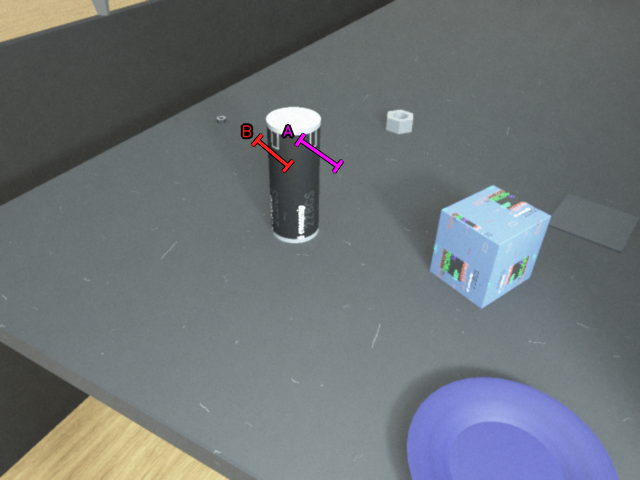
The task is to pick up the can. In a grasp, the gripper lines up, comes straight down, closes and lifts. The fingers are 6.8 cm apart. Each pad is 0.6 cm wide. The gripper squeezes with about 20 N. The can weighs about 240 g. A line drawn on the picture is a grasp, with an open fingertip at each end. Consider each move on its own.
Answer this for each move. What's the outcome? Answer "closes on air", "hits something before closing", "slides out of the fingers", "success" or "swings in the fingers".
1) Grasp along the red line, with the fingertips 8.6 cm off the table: hits something before closing
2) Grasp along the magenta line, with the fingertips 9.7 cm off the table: hits something before closing
